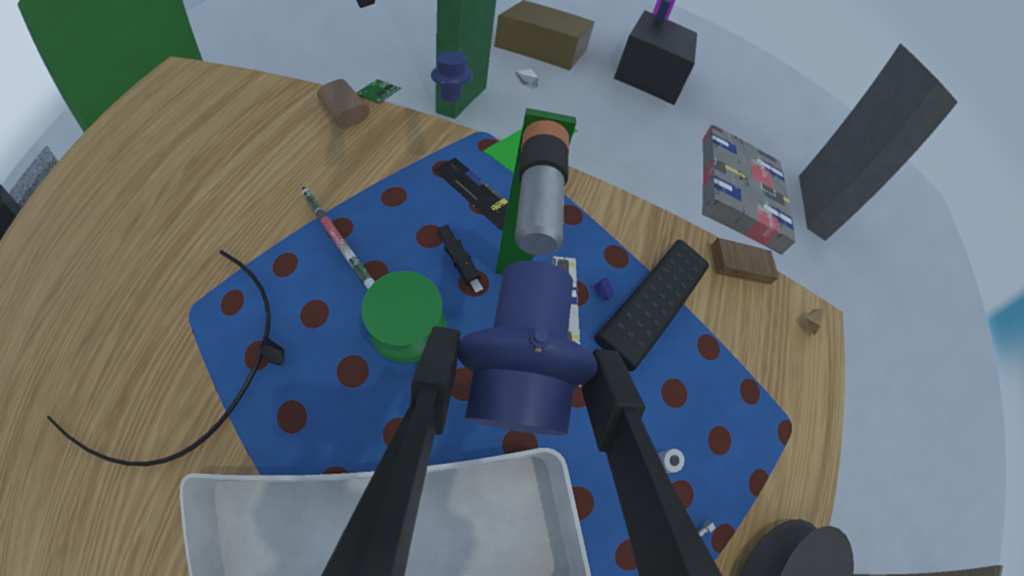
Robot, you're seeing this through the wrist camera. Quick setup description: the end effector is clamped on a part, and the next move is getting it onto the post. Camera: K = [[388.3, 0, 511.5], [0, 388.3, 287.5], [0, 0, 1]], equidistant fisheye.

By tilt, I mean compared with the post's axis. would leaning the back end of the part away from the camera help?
no
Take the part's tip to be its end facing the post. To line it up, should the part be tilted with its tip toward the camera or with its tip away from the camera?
Tilt it 4° with its tip away from the camera.
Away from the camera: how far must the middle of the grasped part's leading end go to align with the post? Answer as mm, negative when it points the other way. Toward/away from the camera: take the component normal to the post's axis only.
5
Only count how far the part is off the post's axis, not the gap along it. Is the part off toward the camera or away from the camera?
toward the camera
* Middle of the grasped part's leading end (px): (538, 278)
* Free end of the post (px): (538, 244)
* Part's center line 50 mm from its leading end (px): (517, 419)
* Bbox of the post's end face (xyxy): [519, 233, 557, 255]
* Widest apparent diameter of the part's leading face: 70 px
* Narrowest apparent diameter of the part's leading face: 32 px
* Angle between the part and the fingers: 46°
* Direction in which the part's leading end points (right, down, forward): [0.15, -0.90, 0.42]
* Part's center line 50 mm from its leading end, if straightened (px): (526, 419)
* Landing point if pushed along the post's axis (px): (541, 237)
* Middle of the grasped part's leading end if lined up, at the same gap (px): (535, 284)
